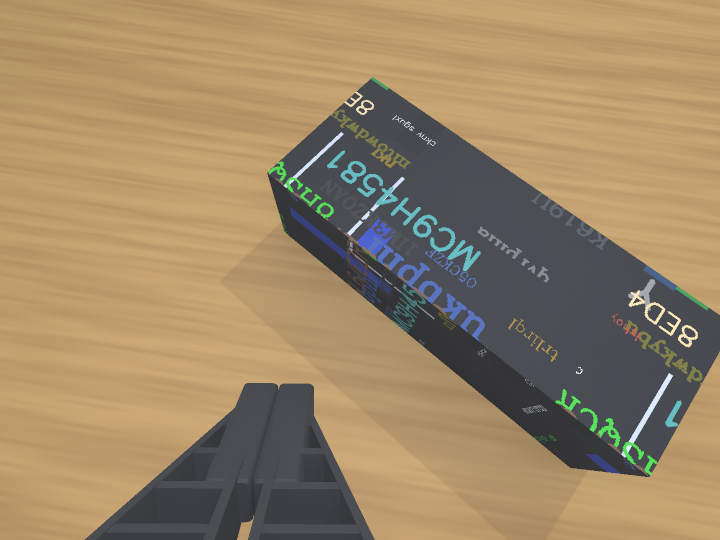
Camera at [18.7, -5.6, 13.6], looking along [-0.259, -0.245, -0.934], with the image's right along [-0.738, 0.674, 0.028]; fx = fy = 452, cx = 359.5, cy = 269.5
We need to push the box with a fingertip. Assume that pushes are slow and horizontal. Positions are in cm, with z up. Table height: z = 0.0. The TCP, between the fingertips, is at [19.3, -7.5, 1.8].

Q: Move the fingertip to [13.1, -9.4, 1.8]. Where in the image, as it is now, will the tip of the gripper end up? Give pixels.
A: [403, 204]

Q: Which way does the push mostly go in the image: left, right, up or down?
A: up

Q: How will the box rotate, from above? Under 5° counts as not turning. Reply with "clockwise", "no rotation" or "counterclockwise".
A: clockwise
